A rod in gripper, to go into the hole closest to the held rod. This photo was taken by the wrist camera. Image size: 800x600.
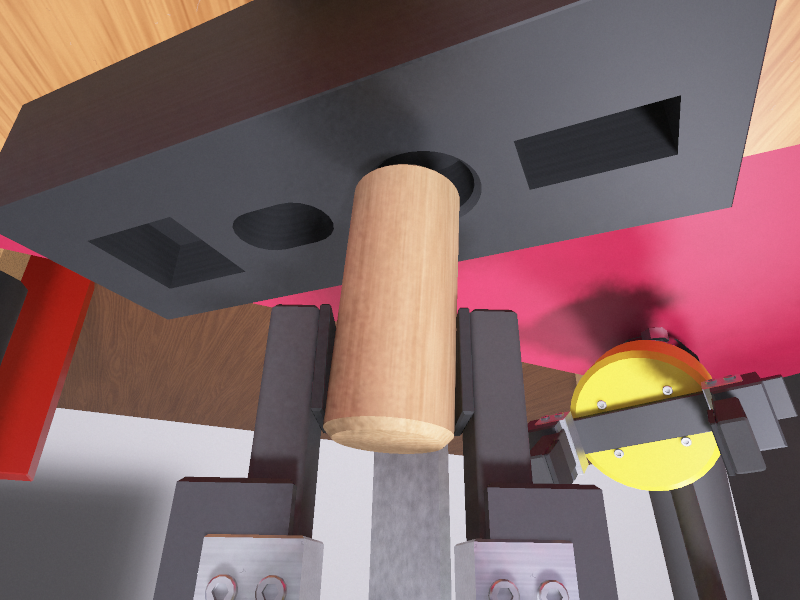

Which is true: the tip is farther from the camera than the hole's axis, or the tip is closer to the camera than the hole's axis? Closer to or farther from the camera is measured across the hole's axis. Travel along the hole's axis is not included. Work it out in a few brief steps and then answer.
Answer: Tip at (407, 194), hole at (422, 192)
Gap along the axis ≈ 8.7 mm
Pushed straight in, it lands at (407, 168)
Its miss has a component of 23.9 px closer to the camera
Scale that way ≈ 2.33 px/mm
Offset = 23.9 / 2.33 = 10.3 mm
=> closer

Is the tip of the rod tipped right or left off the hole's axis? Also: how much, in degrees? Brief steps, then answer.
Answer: Tip at (407, 194)
50 mm back along its center line: (393, 374)
If it were straight, that would be at (404, 375)
The difference has a component of 11.7 px left
At about 4.51 px/mm, that's 11.7 / 4.51 = 2.6 mm
Its back end leans asin(2.6 / 50) = 3° that way, so its tip points right
=> right, 3°

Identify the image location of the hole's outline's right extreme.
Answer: (474, 192)

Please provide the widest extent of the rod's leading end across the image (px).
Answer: 89 px

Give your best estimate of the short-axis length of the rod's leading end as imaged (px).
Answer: 56 px

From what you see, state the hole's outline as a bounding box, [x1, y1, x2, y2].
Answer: [370, 156, 474, 222]

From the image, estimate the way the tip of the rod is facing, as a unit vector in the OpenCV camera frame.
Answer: [0.07, -0.89, 0.45]

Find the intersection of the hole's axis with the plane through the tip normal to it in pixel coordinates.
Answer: (422, 217)
